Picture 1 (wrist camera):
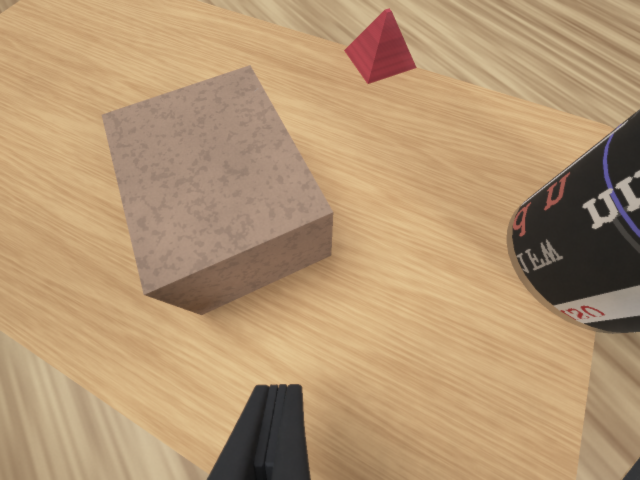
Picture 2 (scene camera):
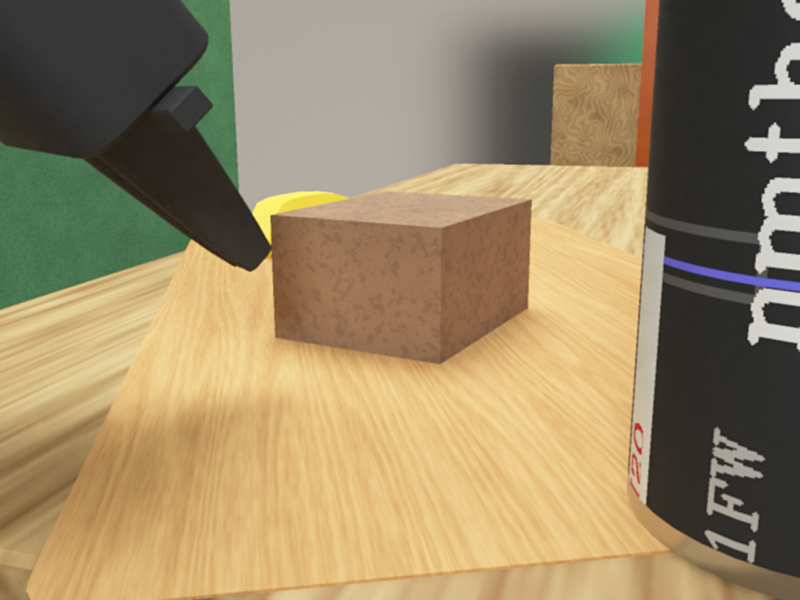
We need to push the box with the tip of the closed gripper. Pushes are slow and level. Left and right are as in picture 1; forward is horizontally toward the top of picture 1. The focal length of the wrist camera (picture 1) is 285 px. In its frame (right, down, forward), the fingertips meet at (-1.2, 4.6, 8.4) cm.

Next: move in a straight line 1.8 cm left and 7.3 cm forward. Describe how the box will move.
It slides, and turns counterclockwise by about 5° (seen from above).

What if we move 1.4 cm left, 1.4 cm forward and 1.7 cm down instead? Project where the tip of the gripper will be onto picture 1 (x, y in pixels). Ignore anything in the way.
(252, 348)
